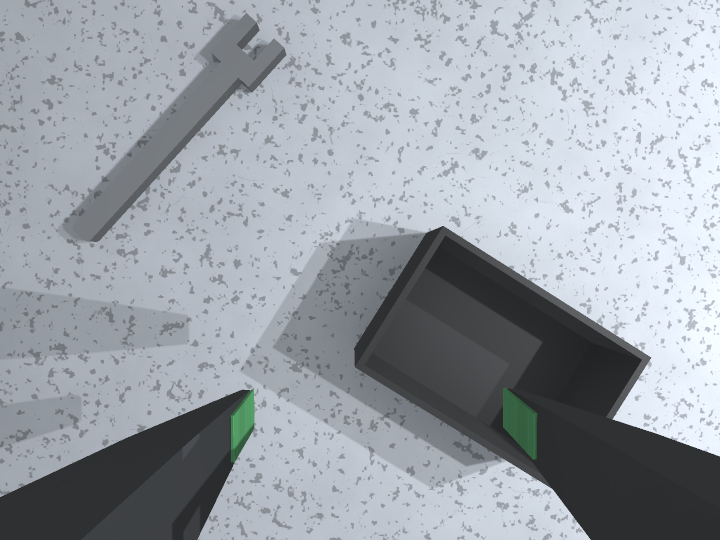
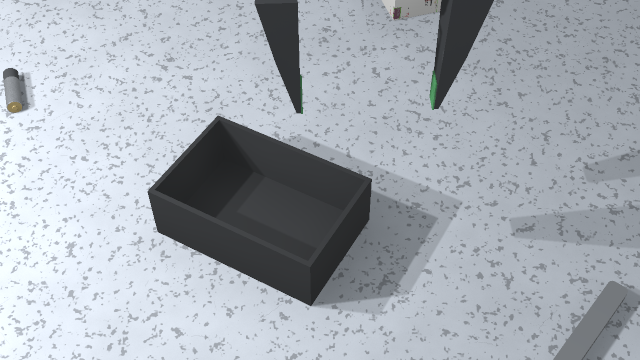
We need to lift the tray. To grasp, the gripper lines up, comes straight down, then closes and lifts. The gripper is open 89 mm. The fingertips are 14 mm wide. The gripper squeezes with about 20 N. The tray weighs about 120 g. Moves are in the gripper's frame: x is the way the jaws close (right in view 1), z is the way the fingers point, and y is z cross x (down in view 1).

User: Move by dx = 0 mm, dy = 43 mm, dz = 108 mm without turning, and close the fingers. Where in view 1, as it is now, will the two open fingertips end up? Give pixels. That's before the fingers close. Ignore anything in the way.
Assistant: (297, 412) and (437, 411)

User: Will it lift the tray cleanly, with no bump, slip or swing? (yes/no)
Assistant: no
